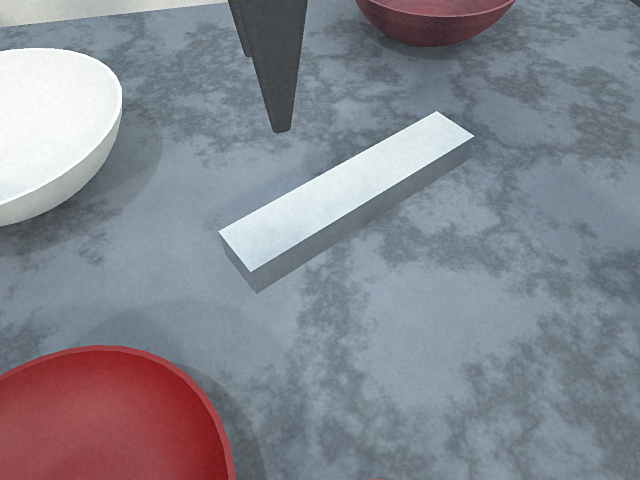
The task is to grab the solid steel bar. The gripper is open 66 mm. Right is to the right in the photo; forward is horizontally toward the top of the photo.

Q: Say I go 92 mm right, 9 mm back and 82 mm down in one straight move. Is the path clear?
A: Yes.
